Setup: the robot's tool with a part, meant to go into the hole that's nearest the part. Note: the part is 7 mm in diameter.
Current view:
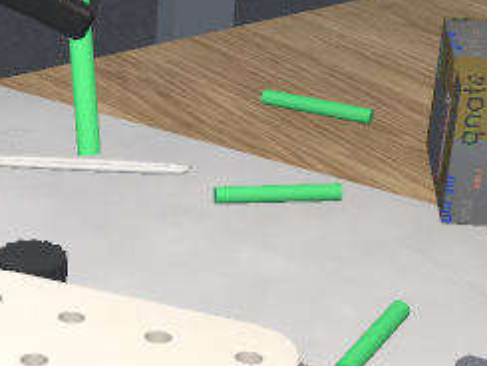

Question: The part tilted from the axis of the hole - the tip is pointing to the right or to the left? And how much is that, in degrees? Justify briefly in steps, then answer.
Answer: Tip at (89, 154)
30 mm back along its center line: (81, 55)
If it were straight, that would be at (92, 60)
The difference has a component of 10.3 px to the left
At about 3.37 px/mm, that's 10.3 / 3.37 = 3.1 mm
Its upper end leans asin(3.1 / 30) = 6° that way, so its tip points to the right
Answer: 6 deg right
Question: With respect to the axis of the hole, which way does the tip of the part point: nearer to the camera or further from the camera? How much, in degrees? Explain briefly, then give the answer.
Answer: If it were straight, the part would be seen about 67° from end-on
It's seen about 85° from end-on
Its upper end leans 85 - 67 = 18° further from the camera, so its tip points nearer to the camera
Answer: 18 deg nearer
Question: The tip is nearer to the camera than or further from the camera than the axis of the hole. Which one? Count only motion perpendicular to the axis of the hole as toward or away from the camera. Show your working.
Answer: Tip at (89, 154), hole at (71, 316)
Gap along the axis ≈ 51.8 mm
Pushed straight in, it lands at (85, 303)
Its miss has a component of 13.5 px further from the camera
Scale that way ≈ 1.53 px/mm
Offset = 13.5 / 1.53 = 8.8 mm
Answer: further
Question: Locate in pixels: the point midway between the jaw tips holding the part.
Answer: (90, 18)
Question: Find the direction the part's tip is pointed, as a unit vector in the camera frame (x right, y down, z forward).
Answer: [0.09, 0.98, 0.17]
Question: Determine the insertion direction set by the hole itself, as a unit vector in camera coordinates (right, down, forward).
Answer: [0.02, 0.87, 0.49]
